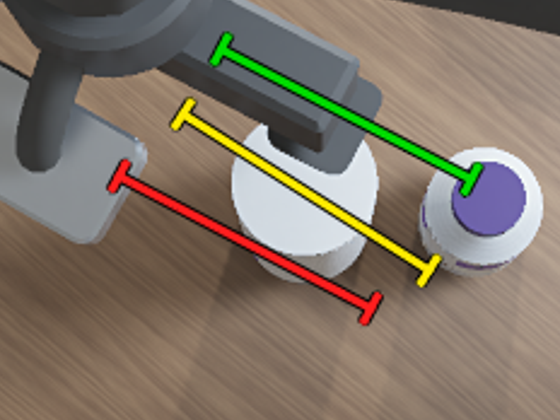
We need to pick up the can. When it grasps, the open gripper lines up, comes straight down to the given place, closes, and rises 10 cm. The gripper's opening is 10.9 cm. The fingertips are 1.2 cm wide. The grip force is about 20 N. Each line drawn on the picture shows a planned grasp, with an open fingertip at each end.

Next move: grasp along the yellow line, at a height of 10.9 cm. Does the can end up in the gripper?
Yes
